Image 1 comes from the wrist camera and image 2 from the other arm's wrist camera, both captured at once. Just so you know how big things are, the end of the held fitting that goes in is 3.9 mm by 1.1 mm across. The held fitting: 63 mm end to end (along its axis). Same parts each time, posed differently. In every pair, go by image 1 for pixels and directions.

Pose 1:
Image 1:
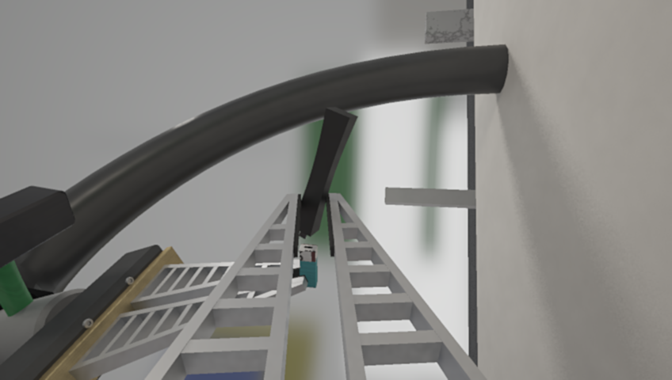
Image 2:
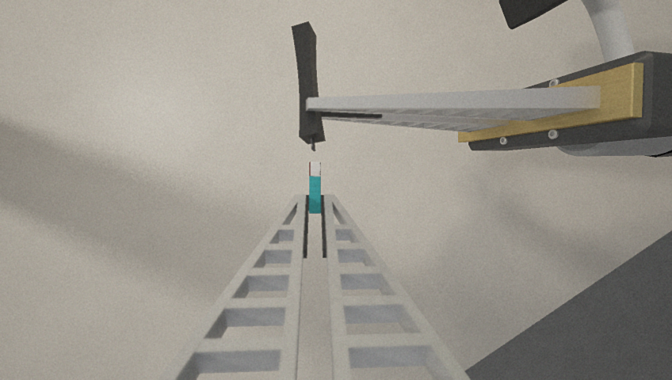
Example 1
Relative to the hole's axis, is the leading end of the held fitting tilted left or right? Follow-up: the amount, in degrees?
left, 17°
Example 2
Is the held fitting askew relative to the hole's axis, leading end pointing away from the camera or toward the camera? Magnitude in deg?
toward, 1°
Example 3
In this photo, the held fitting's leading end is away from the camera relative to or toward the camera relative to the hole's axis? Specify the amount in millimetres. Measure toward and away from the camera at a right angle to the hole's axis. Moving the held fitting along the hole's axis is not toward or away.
away, 1 mm
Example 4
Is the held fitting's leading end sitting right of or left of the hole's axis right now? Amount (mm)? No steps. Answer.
left, 3 mm
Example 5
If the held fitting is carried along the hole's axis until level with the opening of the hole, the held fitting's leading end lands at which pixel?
(302, 245)
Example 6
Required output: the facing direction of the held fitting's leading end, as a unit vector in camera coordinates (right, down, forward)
[-0.30, 0.87, 0.40]

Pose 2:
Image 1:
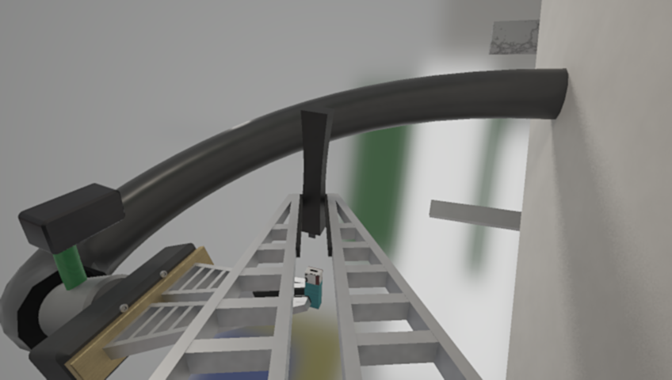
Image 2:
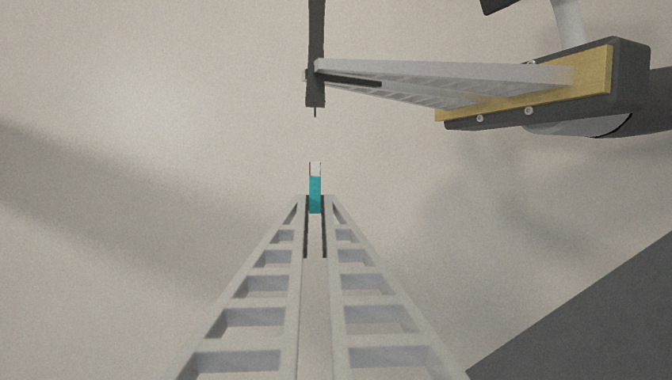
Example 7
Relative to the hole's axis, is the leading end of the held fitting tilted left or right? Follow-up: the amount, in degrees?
left, 2°
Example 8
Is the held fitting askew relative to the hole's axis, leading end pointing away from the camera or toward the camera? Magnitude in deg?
away, 2°
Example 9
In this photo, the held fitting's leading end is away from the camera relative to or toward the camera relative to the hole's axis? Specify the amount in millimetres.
0 mm
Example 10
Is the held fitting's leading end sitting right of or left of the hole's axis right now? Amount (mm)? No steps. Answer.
left, 1 mm
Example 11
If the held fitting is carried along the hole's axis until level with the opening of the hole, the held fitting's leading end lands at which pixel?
(311, 270)
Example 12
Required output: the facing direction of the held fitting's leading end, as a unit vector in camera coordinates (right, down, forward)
[-0.07, 0.88, 0.47]

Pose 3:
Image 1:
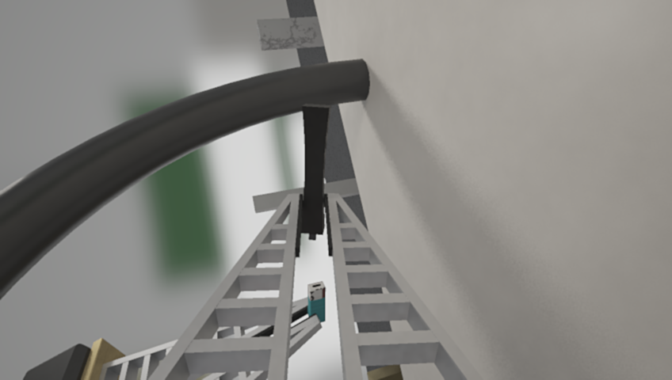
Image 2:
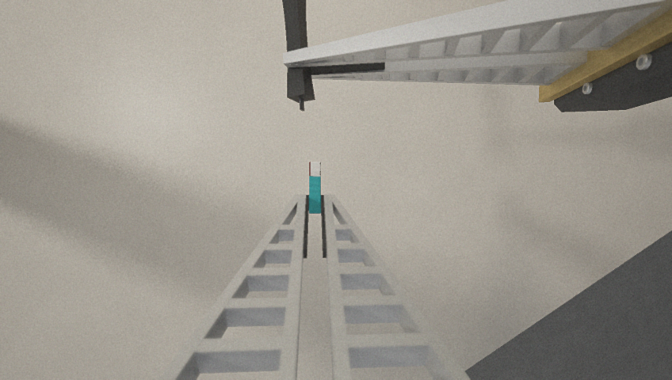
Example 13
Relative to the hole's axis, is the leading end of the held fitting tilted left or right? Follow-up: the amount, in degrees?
left, 2°
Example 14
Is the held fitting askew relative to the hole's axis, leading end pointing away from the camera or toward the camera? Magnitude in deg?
toward, 5°
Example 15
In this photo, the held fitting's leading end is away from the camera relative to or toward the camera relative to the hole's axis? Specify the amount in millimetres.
away, 6 mm
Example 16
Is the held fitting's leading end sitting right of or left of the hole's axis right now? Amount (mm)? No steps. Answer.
left, 2 mm
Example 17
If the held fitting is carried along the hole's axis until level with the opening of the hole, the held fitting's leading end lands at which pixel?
(312, 278)
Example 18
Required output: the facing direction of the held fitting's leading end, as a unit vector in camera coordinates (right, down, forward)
[-0.06, 0.93, 0.35]

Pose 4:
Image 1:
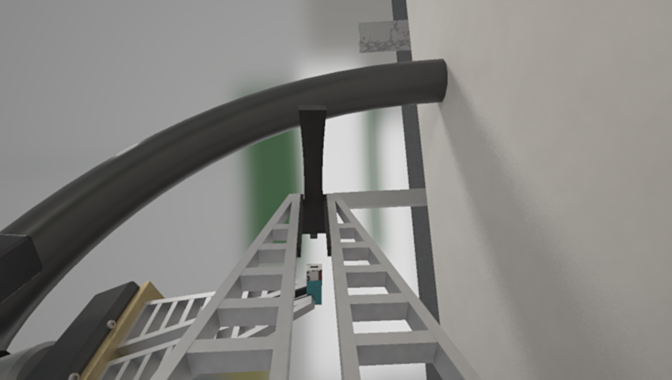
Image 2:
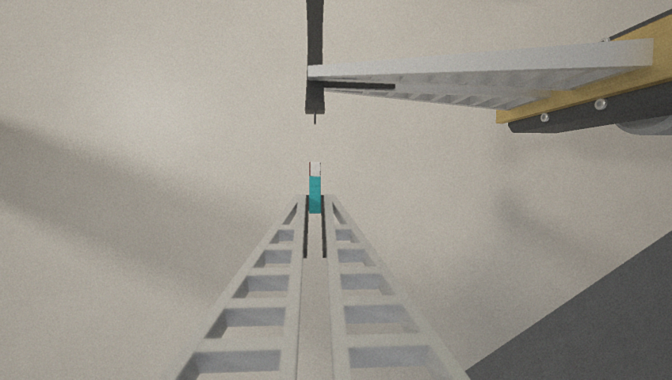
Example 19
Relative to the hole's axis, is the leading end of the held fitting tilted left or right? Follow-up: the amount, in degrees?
0°
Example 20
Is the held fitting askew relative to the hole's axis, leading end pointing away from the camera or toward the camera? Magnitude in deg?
0°
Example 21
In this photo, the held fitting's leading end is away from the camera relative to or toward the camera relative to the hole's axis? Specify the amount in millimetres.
0 mm
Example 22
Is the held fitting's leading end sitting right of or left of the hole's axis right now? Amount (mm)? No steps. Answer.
0 mm
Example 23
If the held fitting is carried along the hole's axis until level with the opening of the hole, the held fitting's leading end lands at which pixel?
(314, 266)
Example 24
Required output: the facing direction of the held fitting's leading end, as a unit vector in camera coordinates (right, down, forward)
[-0.02, 0.90, 0.43]

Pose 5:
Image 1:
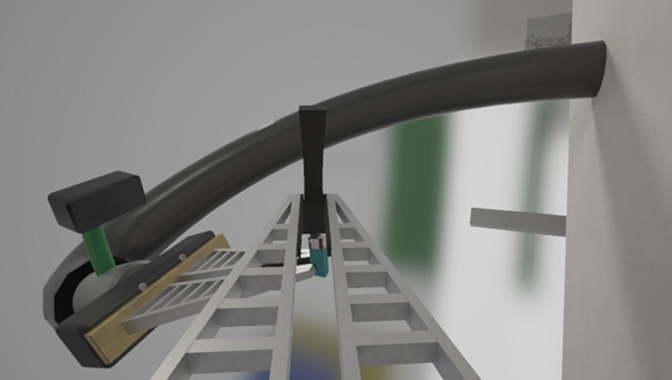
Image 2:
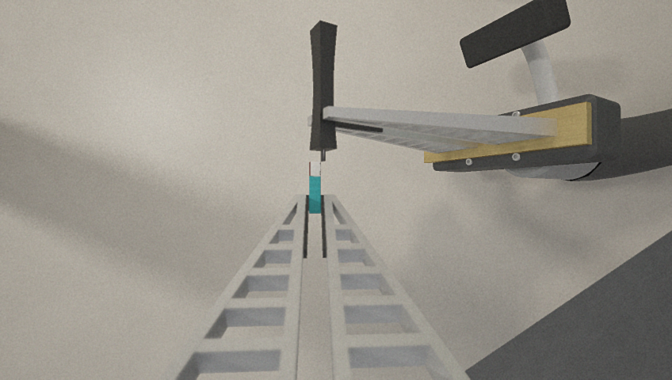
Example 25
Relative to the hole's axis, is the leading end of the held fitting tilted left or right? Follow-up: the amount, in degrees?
left, 4°
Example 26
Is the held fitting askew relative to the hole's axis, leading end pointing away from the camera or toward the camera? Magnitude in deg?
away, 2°
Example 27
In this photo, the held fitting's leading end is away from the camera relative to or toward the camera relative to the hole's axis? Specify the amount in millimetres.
toward, 3 mm
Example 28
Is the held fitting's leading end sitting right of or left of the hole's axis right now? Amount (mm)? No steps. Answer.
left, 2 mm
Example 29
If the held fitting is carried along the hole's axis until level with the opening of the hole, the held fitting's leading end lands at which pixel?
(314, 238)
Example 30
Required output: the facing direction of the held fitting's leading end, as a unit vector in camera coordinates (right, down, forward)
[-0.02, 0.90, 0.43]
